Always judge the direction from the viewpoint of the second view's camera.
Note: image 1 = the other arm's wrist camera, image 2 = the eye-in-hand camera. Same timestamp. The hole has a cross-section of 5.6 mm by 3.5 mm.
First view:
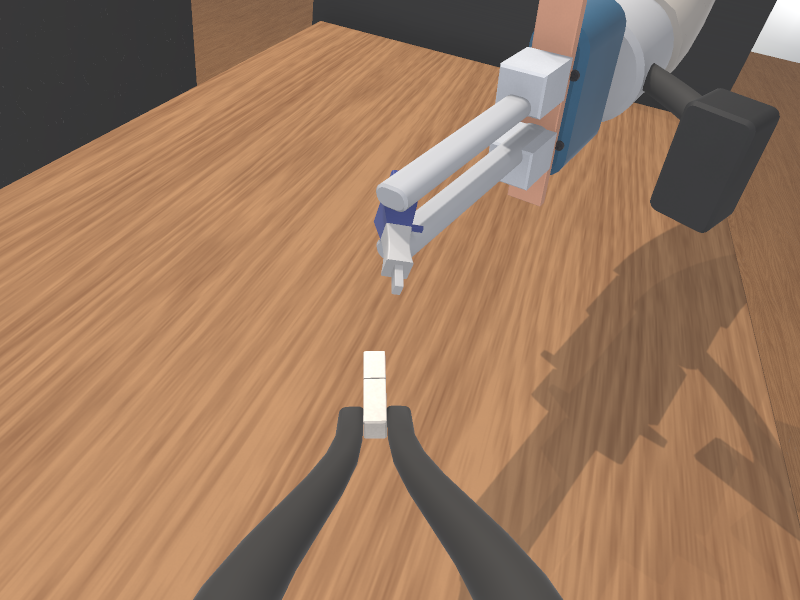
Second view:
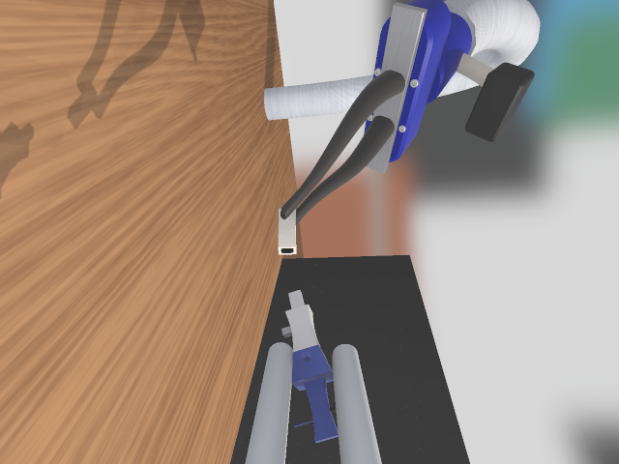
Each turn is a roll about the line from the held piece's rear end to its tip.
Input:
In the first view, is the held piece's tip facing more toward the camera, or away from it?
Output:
toward
